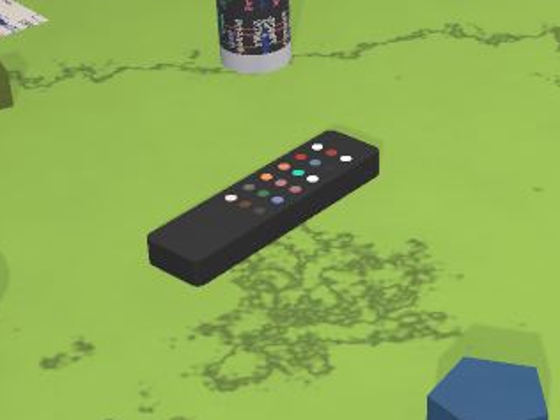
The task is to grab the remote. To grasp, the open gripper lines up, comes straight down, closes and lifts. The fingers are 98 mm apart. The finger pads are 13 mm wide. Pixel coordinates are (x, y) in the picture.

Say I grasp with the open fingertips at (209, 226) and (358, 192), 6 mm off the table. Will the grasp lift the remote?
No
